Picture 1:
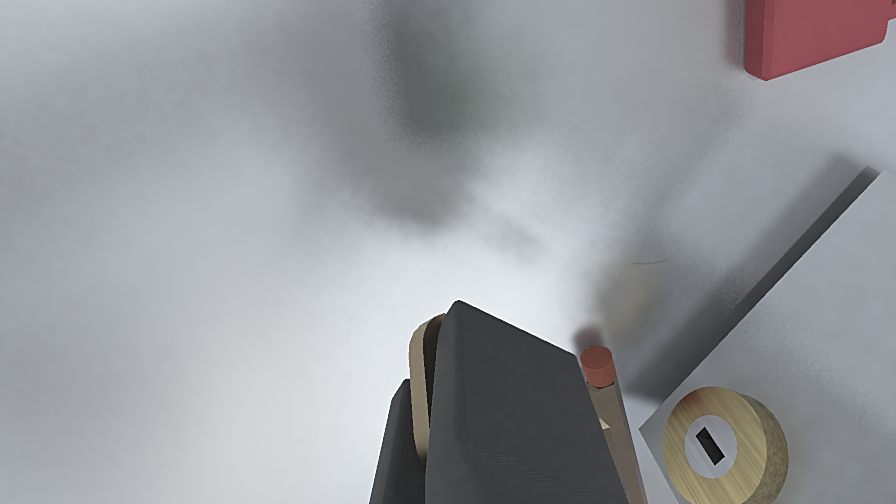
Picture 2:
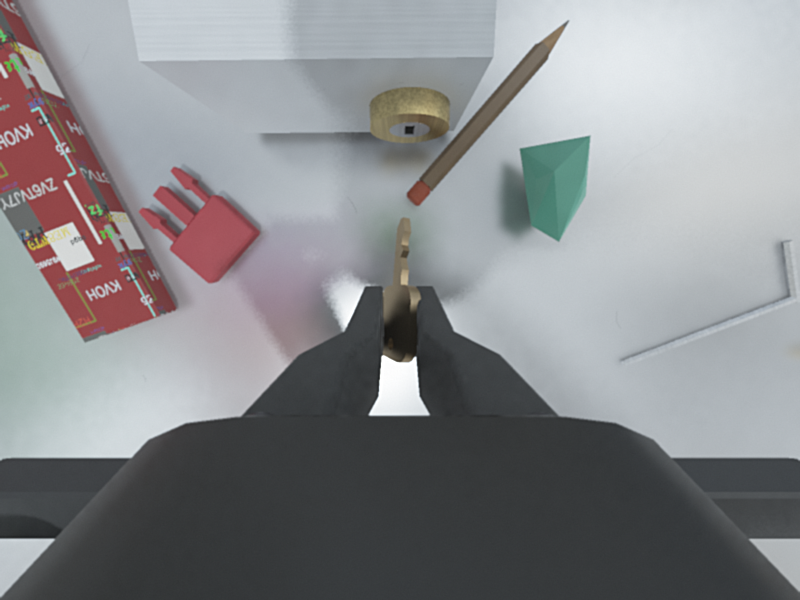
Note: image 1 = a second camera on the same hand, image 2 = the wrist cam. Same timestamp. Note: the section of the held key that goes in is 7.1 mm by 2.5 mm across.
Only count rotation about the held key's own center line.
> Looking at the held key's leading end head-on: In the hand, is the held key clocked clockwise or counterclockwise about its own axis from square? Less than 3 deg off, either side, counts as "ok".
counterclockwise
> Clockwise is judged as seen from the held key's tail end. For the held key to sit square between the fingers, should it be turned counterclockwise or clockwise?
counterclockwise
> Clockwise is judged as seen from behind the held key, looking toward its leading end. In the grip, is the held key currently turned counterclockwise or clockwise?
clockwise
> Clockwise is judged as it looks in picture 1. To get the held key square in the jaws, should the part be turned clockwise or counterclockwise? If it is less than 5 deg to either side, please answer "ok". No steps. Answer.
counterclockwise
